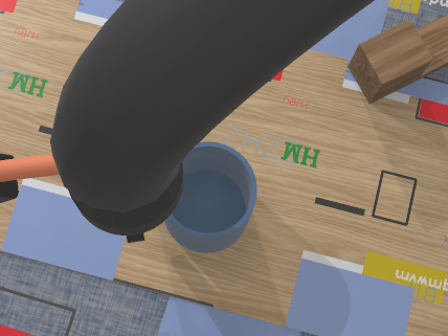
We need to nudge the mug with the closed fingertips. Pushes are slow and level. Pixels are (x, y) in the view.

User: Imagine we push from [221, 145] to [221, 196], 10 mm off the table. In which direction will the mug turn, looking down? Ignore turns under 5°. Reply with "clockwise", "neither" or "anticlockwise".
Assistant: clockwise
